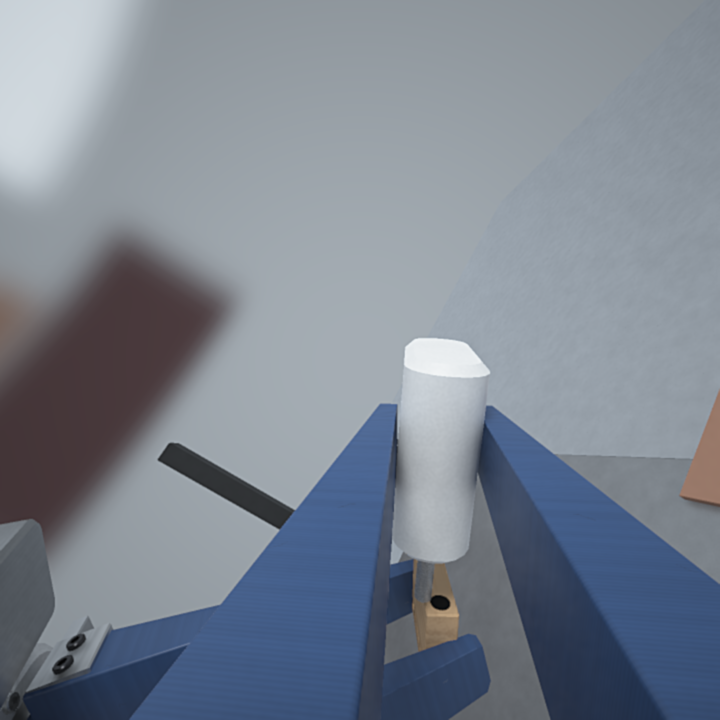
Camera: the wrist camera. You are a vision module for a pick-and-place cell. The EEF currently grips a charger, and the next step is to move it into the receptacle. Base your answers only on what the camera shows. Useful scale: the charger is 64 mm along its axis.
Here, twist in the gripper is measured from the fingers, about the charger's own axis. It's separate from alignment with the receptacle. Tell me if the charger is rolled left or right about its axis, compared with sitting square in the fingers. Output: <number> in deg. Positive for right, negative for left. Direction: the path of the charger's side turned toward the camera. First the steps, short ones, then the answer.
Across its tip, its midline runs from [414, 571] to [429, 573]
Square in the fingers, that would run from [414, 571] to [429, 573]
So it's rolled about 0°
So: 0
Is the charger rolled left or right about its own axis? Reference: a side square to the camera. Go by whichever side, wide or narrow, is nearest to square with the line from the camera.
right
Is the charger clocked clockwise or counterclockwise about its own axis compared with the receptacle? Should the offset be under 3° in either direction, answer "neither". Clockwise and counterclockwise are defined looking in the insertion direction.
clockwise
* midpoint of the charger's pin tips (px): [421, 572]
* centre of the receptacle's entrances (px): [434, 576]
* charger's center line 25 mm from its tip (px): [429, 491]
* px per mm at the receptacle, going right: 3.6
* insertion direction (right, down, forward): [0.00, 0.98, 0.20]
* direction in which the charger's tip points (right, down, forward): [-0.05, 0.98, 0.20]
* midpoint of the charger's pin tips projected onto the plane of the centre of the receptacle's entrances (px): [421, 576]
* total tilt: 3°
